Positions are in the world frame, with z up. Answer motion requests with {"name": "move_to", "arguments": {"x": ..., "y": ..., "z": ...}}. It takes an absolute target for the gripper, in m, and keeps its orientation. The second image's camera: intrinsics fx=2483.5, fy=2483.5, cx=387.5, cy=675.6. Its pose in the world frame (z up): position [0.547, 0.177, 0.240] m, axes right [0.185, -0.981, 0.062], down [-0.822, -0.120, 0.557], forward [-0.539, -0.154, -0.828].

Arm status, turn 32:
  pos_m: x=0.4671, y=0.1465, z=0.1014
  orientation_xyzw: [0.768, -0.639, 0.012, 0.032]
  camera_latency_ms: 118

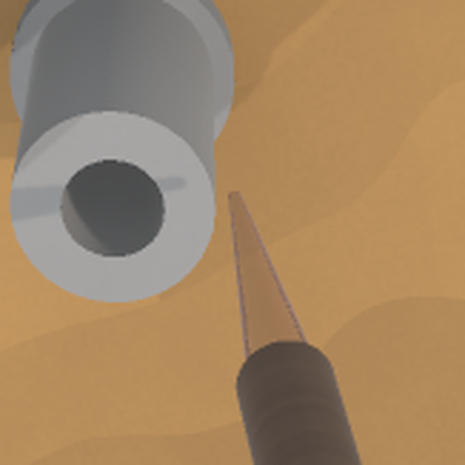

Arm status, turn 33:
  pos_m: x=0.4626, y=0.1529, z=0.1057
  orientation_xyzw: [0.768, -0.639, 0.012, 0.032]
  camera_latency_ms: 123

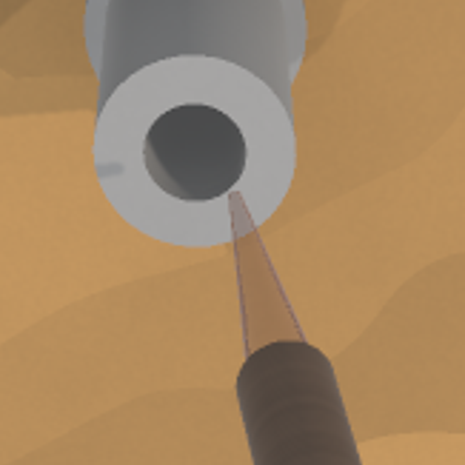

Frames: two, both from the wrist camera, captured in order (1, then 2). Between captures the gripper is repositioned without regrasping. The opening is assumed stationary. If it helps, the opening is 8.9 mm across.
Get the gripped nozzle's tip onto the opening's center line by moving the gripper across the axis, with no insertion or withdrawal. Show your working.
Now at x=0.4626, y=0.1529, z=0.1057
Move by x=0.0000, y=0.0034, z=0.0000
x: 0.4626 + 0.0000 = 0.4626
y: 0.1529 + 0.0034 = 0.1563
z: 0.1057 + 0.0000 = 0.1057
Answer: {"name": "move_to", "arguments": {"x": 0.4626, "y": 0.1563, "z": 0.1057}}
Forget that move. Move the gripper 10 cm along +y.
{"name": "move_to", "arguments": {"x": 0.4626, "y": 0.2529, "z": 0.1057}}
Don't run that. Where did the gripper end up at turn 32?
x=0.4671, y=0.1465, z=0.1014
